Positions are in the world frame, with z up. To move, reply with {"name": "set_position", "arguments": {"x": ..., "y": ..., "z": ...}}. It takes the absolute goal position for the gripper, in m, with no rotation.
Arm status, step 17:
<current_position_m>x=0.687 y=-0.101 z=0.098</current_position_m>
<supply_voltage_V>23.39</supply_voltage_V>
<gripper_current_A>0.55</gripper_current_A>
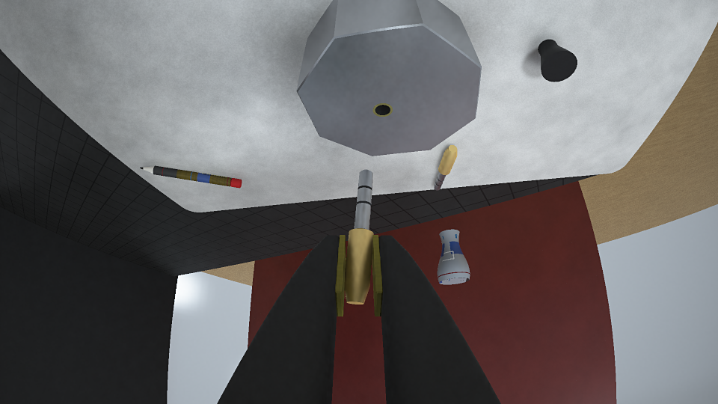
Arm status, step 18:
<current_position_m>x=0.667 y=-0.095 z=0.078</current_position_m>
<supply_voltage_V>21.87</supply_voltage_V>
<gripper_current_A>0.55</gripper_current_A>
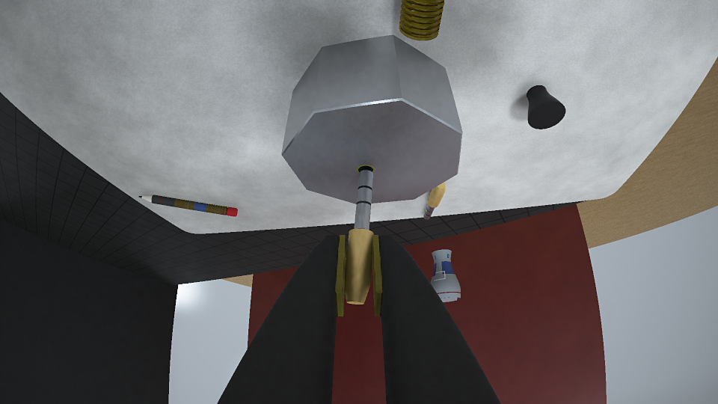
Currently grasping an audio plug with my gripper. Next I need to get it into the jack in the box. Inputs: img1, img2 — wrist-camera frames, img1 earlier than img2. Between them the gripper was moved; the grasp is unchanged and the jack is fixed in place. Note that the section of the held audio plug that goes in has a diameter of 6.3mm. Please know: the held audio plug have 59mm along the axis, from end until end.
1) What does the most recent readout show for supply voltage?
21.87 V
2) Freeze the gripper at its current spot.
{"name": "set_position", "arguments": {"x": 0.667, "y": -0.095, "z": 0.078}}
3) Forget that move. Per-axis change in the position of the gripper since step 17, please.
x=-0.020 y=0.006 z=-0.020
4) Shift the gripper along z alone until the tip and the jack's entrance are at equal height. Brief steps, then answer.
Now at x=0.667 y=-0.095 z=0.078
Move by x=0.000 y=0.000 z=-0.002
x: 0.667 + 0.000 = 0.667
y: -0.095 + 0.000 = -0.095
z: 0.078 - 0.002 = 0.076
Answer: {"name": "set_position", "arguments": {"x": 0.667, "y": -0.095, "z": 0.076}}
